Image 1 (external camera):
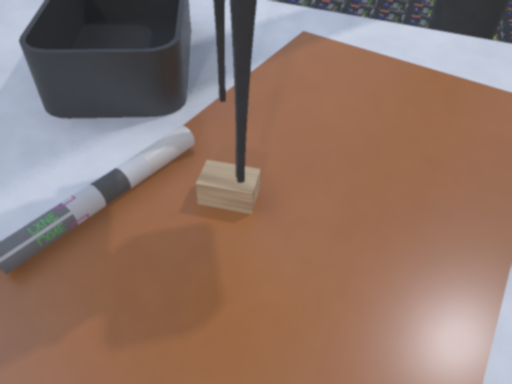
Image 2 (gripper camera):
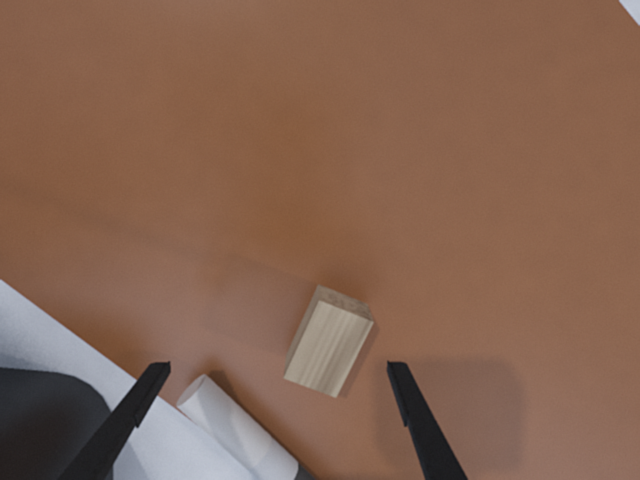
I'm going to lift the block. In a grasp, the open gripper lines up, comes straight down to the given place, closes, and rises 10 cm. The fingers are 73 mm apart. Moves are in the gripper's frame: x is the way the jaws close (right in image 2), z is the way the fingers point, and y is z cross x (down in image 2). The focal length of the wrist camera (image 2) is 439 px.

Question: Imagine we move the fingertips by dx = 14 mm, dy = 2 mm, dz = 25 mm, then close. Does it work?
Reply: Yes.

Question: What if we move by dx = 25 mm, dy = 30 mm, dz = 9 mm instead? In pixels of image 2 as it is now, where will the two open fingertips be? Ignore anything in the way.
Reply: [250, 425] and [444, 424]

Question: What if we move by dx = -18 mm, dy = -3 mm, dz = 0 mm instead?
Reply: [116, 357] and [334, 357]
